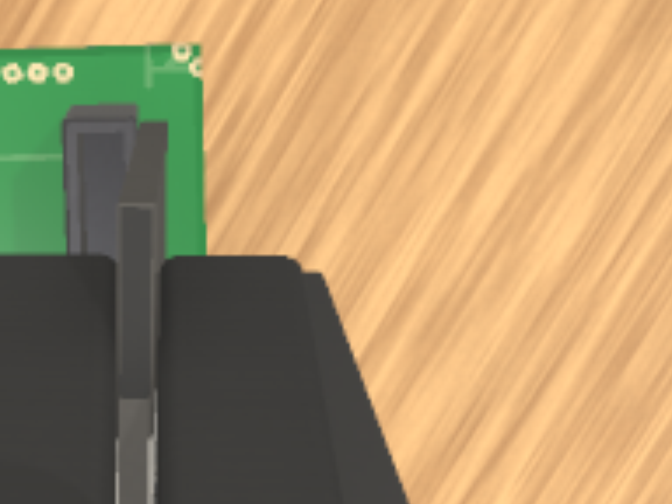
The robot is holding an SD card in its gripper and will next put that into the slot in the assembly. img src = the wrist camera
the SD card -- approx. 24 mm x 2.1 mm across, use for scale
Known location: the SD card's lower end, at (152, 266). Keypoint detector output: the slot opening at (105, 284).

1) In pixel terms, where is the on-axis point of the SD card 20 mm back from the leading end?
(142, 343)

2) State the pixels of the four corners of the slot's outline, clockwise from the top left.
(76, 133), (124, 131), (133, 431), (87, 433)

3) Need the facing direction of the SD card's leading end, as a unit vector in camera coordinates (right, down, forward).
[0.02, -0.17, 0.99]

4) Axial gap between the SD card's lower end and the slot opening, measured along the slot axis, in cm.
Hard to tell when looking along the axis: roughly 0 to 1 cm. A look from the side would settle it.

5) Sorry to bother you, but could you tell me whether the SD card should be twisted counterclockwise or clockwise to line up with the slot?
Counterclockwise

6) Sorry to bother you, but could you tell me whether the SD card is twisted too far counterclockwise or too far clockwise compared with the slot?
Clockwise

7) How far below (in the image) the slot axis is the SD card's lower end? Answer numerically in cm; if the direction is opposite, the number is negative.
-0.2

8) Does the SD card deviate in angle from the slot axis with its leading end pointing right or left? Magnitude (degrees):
Right, 3°

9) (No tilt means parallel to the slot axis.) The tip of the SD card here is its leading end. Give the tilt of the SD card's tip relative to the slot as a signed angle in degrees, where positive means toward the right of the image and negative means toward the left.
+3°

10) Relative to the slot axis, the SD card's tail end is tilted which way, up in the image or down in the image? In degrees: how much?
Down, 3°
